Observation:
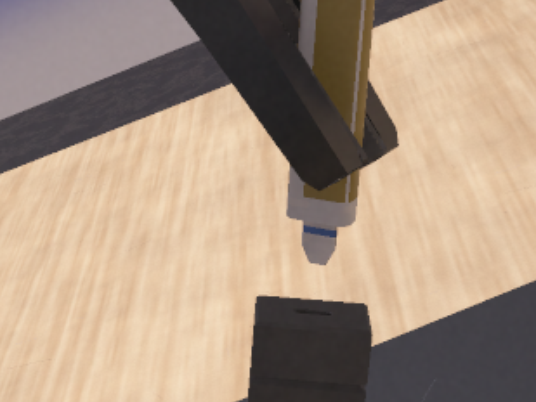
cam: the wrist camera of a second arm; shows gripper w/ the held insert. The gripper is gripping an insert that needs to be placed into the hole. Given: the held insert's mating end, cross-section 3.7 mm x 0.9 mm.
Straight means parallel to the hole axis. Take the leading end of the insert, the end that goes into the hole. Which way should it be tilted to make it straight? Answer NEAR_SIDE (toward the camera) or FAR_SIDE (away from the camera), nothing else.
NEAR_SIDE

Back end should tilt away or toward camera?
away

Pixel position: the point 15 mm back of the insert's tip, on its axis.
(328, 122)

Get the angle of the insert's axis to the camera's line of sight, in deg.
69.4°

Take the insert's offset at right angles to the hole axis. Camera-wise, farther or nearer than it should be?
Nearer

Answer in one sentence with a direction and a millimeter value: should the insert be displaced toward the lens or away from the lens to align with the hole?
It should be displaced 3 mm away from the lens.

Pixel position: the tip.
(317, 263)

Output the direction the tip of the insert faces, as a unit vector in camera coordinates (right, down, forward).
[-0.02, 0.93, 0.37]

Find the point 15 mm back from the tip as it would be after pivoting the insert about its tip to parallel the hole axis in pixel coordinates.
(330, 120)

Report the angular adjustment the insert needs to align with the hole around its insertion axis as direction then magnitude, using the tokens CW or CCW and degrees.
CCW 20.5

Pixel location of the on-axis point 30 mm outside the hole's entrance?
(339, 29)

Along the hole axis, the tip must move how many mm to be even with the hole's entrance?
6 mm

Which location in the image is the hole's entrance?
(312, 312)

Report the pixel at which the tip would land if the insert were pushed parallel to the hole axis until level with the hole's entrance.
(311, 322)
